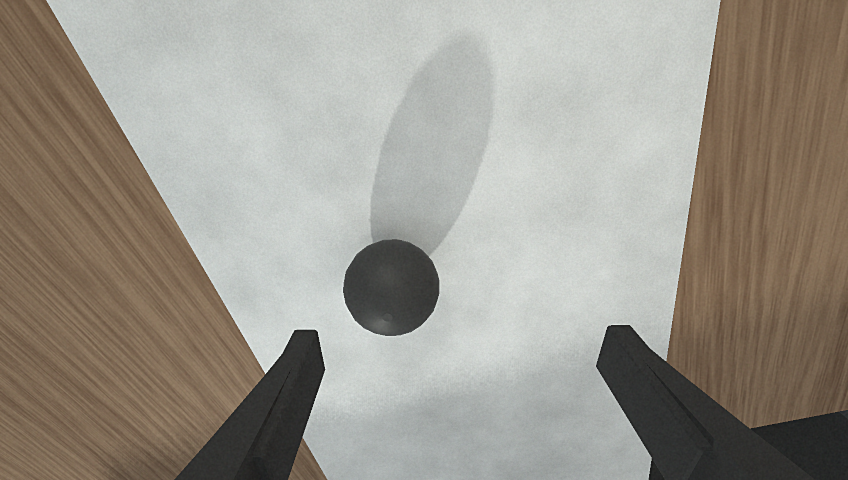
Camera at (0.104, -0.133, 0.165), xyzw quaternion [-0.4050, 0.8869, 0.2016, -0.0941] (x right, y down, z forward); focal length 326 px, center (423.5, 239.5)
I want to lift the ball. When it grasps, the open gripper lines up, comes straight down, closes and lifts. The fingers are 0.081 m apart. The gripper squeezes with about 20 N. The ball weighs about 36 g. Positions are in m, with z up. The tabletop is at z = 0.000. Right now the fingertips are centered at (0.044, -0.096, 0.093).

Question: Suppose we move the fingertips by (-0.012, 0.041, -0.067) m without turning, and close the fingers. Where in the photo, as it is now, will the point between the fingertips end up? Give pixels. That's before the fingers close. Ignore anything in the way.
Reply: (399, 306)

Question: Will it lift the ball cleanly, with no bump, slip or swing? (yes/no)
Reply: yes

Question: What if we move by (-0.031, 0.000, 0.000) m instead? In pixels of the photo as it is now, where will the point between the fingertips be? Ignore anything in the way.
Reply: (521, 404)

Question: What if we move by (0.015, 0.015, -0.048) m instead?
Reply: (398, 262)
